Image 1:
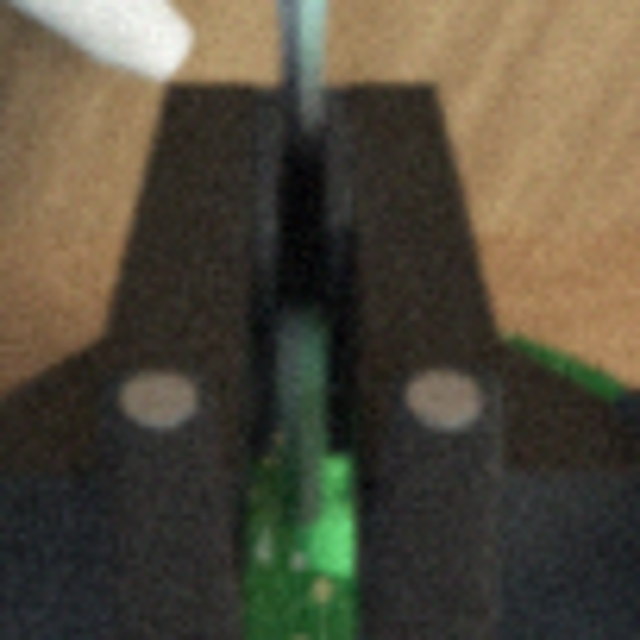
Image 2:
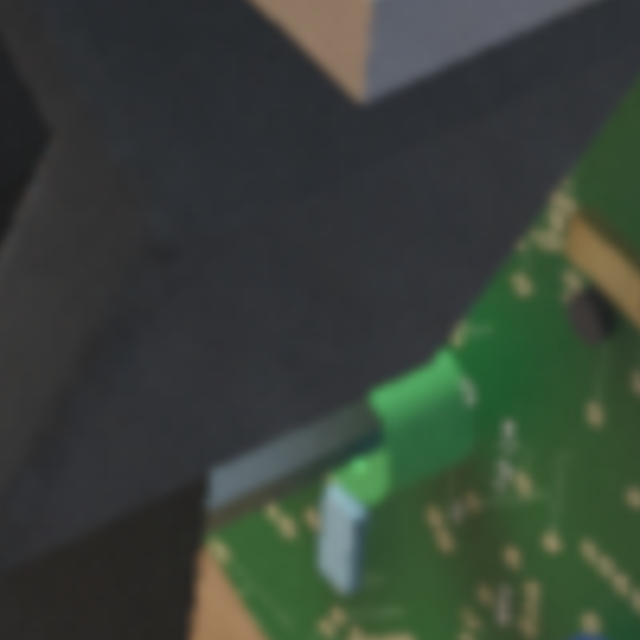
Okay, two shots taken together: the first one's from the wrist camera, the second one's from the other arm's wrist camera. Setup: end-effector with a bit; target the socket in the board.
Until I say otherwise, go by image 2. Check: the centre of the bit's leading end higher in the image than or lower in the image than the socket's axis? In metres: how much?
higher, 0.0002 m

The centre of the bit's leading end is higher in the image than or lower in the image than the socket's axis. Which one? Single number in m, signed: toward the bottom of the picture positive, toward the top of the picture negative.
-0.0002

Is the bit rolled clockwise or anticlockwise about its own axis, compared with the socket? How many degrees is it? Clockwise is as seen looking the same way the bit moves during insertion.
Hard to tell from this view: probably between 28.0° clockwise and 11.0° anticlockwise. I'd look again from closer, or from another side.

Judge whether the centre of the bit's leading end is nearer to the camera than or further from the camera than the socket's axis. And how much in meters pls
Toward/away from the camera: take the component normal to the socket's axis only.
nearer, 0.0066 m

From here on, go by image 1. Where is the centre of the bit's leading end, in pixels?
[301, 515]

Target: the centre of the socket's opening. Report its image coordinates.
[341, 486]

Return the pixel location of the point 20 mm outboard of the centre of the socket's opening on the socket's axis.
[343, 311]

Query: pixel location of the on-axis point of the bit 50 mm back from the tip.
[301, 31]

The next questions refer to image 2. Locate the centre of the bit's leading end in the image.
[366, 416]

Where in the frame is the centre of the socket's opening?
[341, 431]

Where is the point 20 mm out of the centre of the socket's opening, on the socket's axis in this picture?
[56, 569]

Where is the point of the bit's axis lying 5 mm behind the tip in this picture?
[295, 450]

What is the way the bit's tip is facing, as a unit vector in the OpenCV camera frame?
[0.83, -0.39, 0.40]

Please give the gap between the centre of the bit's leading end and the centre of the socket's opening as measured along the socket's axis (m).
0.0014 m

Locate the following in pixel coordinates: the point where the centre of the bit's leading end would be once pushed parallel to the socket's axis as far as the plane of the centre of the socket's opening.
[386, 406]

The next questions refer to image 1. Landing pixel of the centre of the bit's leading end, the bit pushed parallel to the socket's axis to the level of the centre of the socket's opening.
[301, 527]

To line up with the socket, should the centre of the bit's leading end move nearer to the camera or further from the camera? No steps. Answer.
further

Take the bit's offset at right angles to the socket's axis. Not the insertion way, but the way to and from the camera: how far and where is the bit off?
5.5 mm too close to the camera
